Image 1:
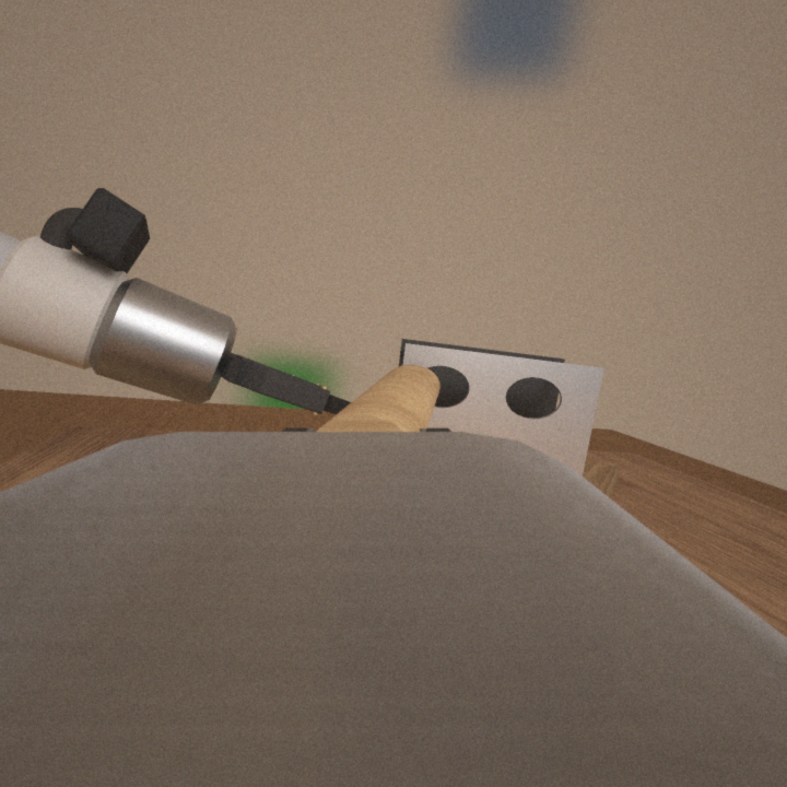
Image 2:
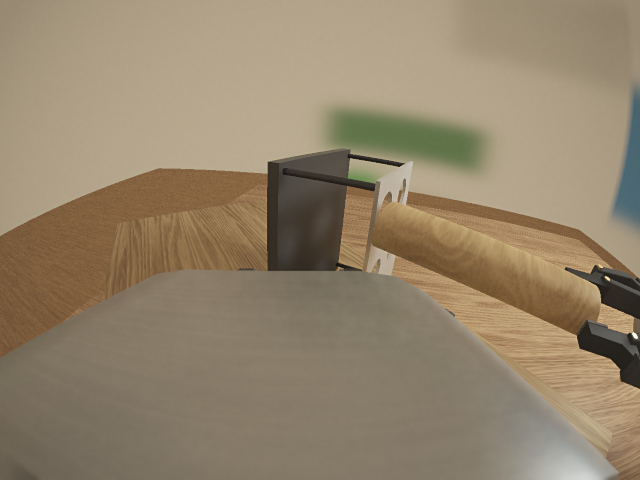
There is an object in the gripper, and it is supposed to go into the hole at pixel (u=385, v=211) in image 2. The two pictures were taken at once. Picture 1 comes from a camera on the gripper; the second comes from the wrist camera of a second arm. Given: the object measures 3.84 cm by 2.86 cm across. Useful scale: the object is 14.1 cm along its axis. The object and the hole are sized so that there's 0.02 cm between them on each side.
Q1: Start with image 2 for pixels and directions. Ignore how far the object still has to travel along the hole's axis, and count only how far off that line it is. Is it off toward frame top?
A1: No
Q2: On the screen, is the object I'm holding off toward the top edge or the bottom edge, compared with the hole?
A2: bottom
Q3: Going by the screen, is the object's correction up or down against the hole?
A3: The correction is up on the screen.
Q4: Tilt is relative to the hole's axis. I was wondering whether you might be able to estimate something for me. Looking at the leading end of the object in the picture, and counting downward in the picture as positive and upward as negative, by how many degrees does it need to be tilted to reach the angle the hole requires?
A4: +6°
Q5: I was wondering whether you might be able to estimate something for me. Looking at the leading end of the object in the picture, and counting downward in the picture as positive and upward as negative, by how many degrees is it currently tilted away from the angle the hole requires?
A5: -6°
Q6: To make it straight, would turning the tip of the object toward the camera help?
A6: Yes
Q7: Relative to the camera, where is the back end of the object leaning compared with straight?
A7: Toward the camera
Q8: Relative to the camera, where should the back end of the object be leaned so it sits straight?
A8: Away from the camera
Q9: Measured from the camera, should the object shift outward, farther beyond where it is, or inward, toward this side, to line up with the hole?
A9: Outward
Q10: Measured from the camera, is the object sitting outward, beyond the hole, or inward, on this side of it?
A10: Inward
